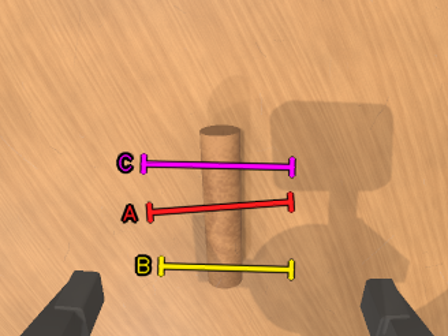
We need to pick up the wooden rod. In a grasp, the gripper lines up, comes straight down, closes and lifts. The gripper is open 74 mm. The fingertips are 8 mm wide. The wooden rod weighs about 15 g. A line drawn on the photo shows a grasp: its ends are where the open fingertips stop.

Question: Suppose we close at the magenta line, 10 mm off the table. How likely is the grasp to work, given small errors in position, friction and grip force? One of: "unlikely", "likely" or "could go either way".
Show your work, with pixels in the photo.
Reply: Open fingertips: [143, 163] and [292, 167]
Way in: clear.
The fingers overlap it by 9 mm from their tips.
Width at the pads: 19 mm
Once gripped, the pads press on it about 5° from head-on.
Weight: about 15 g
Center of mass: [222, 210], 25 mm horizontally from the middle of where it's gripped
The pads can hold that.
Answer: likely
